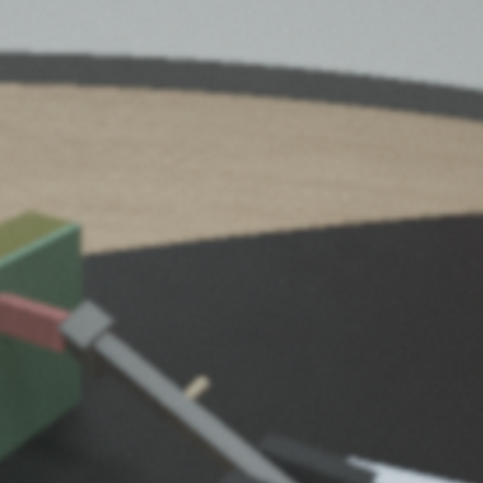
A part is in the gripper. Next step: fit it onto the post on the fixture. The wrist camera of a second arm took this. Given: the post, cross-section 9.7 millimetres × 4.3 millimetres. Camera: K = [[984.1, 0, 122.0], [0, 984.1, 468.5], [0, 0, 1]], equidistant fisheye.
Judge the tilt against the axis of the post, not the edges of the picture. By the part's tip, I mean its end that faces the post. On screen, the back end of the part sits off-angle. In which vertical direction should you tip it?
Up
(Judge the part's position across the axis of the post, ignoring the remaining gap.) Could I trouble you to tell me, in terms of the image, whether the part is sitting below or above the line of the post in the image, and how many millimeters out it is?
Above, 1.8 mm
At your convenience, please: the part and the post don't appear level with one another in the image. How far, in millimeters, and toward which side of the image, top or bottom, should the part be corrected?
Toward the bottom, 1.8 mm
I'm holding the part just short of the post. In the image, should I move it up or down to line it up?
down
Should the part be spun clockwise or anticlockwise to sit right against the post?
clockwise
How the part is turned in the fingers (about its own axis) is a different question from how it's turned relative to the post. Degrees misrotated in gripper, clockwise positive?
-33.1°
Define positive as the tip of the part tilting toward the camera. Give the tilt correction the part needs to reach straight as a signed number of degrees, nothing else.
4.0
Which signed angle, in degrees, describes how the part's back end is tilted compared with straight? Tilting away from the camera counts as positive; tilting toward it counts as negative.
-4.0°
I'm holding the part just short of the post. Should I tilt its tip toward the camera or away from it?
Toward the camera.
